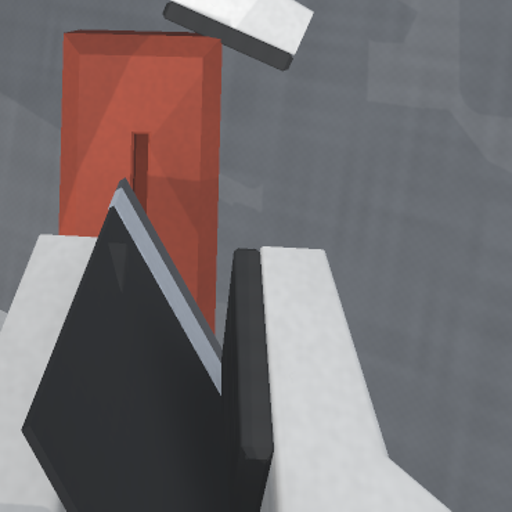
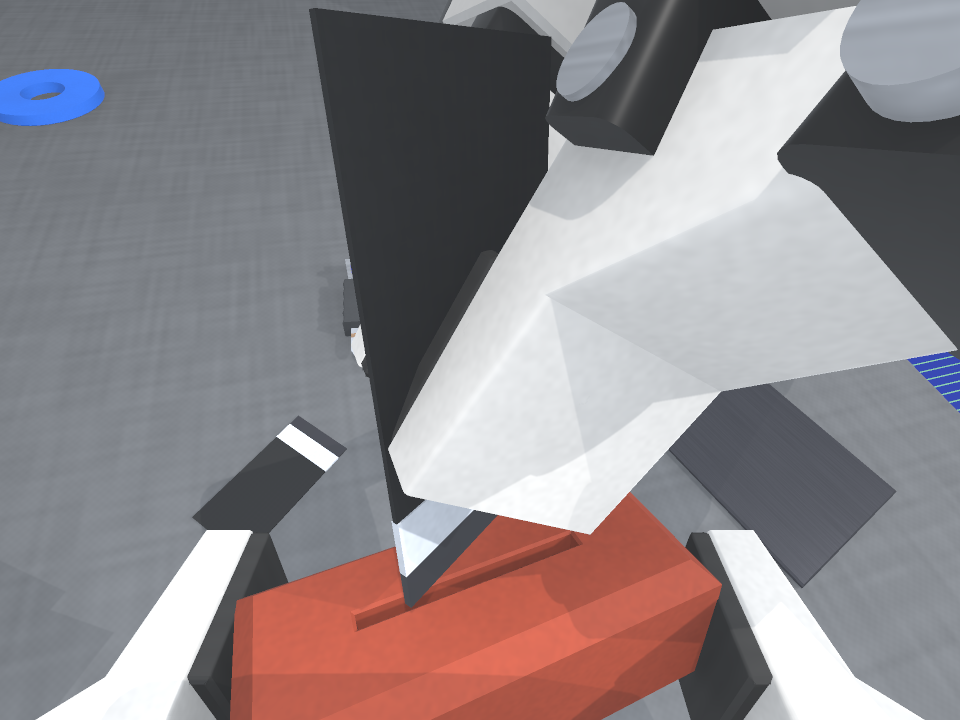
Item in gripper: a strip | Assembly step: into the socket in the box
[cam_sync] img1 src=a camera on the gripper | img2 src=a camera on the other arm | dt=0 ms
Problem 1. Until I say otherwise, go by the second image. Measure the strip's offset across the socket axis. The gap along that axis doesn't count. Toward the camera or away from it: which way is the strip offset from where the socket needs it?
Away
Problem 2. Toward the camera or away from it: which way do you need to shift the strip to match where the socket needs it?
Toward
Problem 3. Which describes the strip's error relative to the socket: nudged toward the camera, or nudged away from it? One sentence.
It's nudged away from the camera.
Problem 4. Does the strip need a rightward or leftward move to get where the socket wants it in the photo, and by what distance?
Leftward, 1 mm
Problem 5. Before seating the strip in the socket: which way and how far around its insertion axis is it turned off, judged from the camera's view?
counterclockwise 31°
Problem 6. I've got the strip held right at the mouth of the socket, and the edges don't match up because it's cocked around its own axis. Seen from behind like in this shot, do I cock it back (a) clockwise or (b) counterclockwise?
a
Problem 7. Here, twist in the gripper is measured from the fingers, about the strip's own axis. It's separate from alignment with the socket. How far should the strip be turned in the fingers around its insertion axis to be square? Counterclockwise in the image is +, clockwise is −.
-32°
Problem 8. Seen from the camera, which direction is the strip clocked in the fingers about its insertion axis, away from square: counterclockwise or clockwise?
counterclockwise
